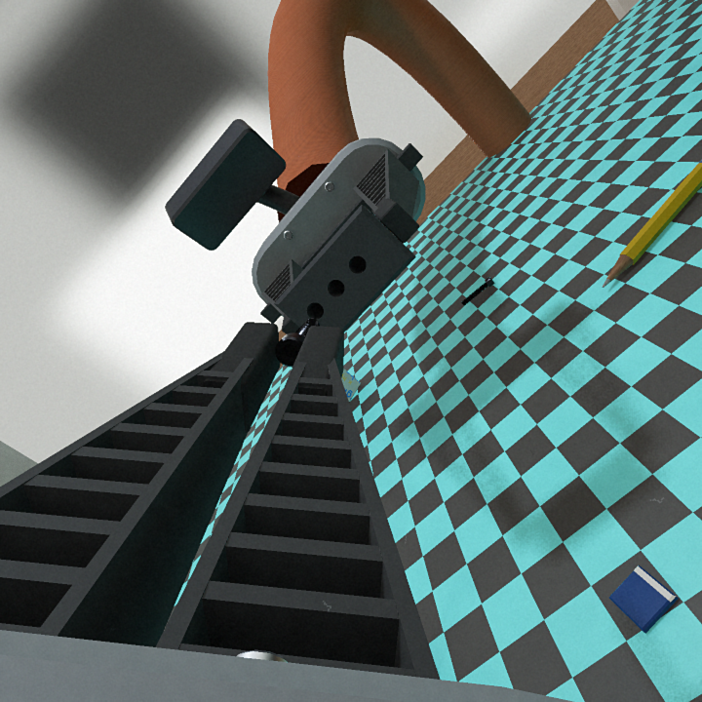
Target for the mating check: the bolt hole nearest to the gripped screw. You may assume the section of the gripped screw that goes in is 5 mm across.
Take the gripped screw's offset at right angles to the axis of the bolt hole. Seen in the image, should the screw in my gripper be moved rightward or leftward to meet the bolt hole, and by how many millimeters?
Leftward, 4 mm

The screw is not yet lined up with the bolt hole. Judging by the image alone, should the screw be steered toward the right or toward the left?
Toward the left
